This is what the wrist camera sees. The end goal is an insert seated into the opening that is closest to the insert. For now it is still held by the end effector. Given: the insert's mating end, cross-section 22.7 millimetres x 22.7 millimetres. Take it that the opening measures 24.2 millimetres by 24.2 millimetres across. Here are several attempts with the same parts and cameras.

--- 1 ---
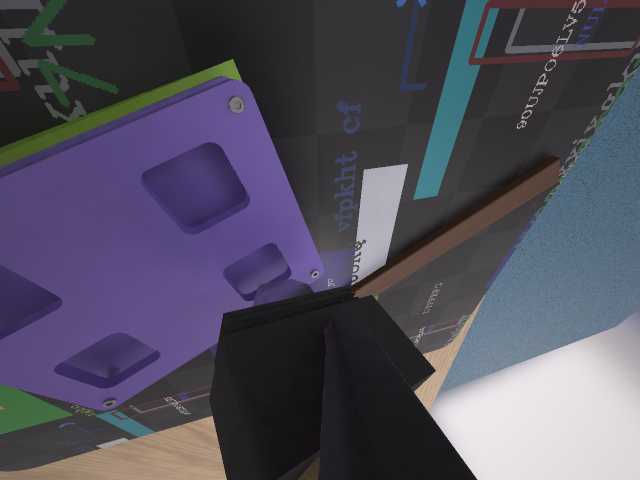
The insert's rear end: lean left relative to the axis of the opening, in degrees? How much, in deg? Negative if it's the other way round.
-1
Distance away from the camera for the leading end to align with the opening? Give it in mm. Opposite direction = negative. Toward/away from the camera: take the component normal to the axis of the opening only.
-5.5
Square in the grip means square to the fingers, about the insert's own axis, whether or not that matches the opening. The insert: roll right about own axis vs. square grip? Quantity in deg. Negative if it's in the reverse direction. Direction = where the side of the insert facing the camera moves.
-4
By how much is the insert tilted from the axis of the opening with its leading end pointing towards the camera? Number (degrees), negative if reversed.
+7
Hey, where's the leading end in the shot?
(273,295)

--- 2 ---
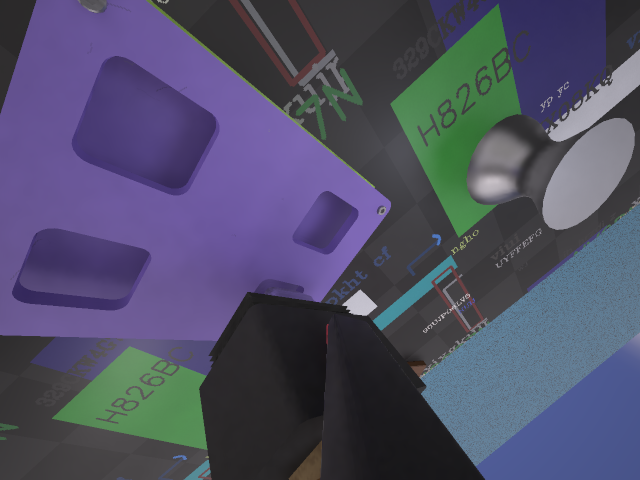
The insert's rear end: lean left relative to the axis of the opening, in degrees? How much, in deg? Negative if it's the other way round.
0
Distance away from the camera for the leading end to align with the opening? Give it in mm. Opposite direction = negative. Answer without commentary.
+2.5
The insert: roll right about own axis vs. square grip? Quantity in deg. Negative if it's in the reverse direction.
+16
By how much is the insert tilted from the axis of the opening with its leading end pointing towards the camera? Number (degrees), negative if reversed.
0
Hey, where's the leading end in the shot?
(275,303)

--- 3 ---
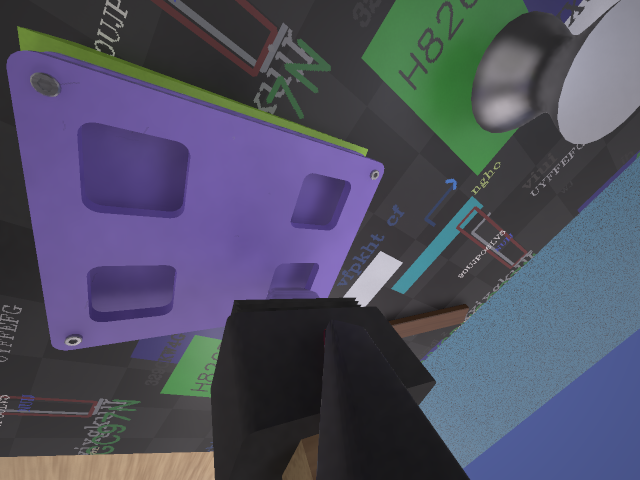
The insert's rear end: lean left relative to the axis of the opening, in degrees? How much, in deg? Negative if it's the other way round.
+4
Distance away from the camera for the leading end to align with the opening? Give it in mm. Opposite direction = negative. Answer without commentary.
+5.5
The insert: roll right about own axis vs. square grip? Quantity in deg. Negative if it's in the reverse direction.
0
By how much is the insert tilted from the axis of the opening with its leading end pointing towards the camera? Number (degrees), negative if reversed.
-5
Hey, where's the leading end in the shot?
(283,302)

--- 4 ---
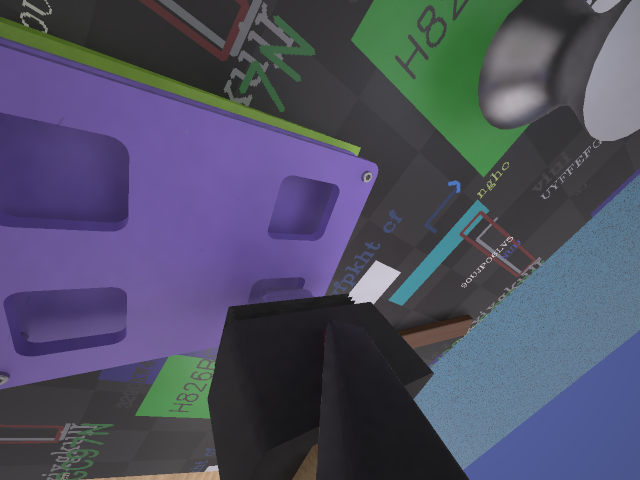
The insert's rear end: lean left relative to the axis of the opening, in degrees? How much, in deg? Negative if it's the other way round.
0
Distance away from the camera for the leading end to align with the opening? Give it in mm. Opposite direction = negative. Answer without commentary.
0.0
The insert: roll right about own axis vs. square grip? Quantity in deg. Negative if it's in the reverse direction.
0
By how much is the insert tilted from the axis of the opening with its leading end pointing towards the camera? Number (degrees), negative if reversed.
0
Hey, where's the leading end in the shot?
(275,301)
